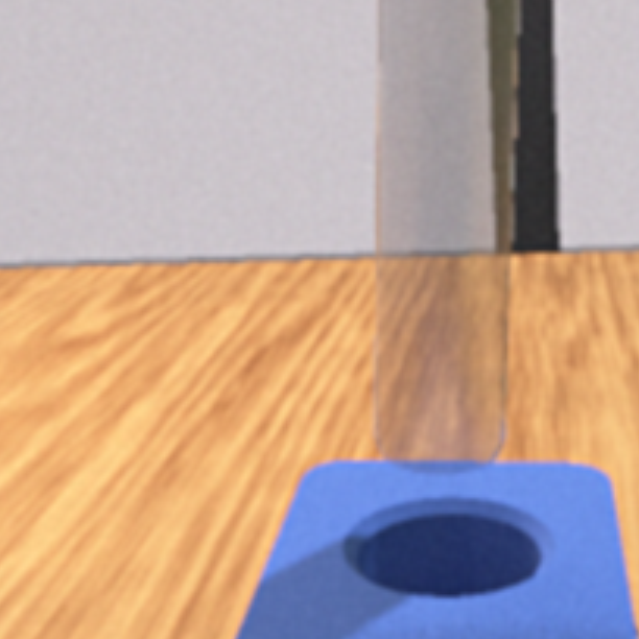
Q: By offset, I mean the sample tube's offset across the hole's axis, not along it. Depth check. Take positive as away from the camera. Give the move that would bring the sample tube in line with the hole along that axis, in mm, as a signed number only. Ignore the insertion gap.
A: -1.9
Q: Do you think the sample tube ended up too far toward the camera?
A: No
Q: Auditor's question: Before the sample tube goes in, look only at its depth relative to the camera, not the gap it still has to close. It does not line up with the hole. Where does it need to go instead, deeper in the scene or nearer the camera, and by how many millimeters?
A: Nearer the camera, 1.9 mm
